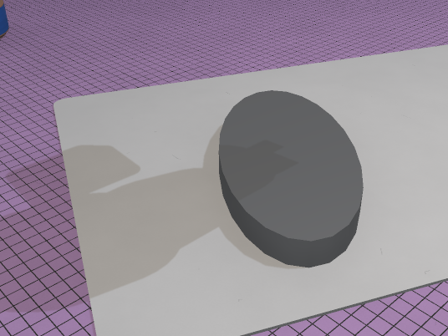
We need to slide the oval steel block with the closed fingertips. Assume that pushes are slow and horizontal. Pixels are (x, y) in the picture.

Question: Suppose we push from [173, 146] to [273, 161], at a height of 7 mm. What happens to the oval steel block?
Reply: It slides along with almost no turn.

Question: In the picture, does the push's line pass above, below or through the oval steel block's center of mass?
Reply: Through it

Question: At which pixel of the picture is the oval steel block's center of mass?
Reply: [286, 161]

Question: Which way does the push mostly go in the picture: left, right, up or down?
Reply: right
